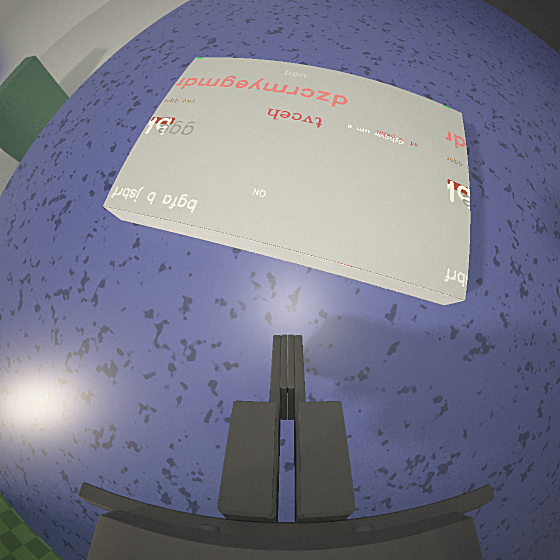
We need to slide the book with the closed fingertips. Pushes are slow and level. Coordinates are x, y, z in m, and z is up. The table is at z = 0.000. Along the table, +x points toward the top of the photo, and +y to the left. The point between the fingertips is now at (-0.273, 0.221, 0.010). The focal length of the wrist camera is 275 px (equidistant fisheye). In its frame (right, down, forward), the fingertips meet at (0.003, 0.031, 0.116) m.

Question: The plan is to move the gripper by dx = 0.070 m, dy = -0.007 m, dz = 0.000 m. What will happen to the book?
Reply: It slides along with almost no turn.
